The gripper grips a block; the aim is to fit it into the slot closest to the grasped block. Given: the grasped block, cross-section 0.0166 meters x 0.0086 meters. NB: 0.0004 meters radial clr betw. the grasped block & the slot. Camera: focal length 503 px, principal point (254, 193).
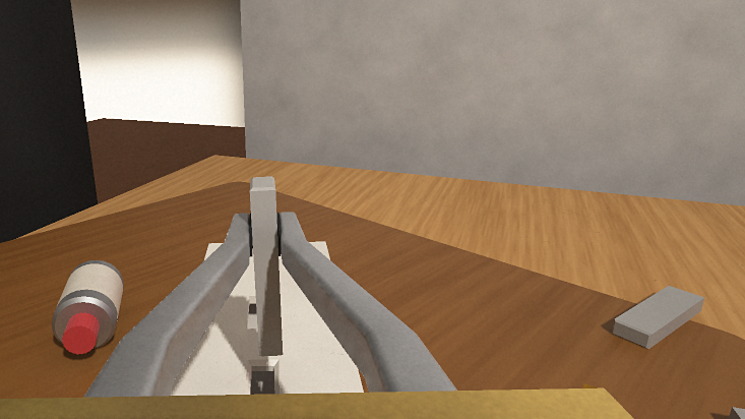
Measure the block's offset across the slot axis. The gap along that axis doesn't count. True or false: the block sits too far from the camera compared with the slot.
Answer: False

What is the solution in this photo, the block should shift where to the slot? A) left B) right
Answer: A

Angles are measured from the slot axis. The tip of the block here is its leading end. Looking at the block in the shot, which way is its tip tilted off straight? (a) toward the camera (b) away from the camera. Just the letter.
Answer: a
